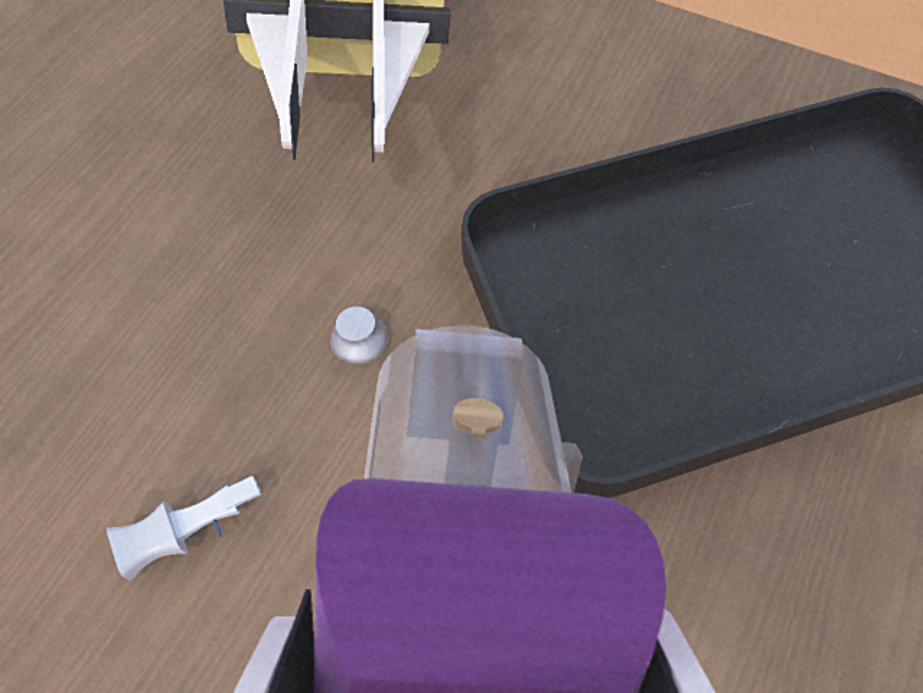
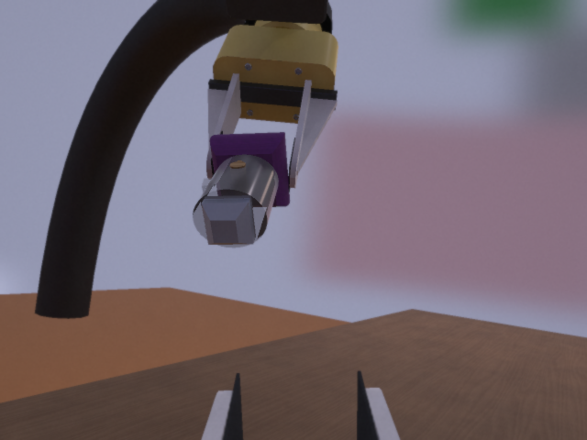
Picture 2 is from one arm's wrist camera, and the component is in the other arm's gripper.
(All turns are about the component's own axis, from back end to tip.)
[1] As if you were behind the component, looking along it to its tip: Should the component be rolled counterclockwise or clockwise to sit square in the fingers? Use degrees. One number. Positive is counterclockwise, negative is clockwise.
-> 8
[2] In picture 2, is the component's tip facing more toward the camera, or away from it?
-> toward
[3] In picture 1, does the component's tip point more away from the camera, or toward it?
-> away
